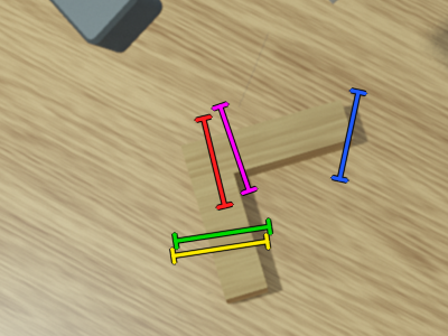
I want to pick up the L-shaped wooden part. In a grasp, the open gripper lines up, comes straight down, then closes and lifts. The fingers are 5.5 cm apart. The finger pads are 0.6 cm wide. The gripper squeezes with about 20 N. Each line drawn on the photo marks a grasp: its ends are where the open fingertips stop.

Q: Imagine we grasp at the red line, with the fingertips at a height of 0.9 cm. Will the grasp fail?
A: Yes.
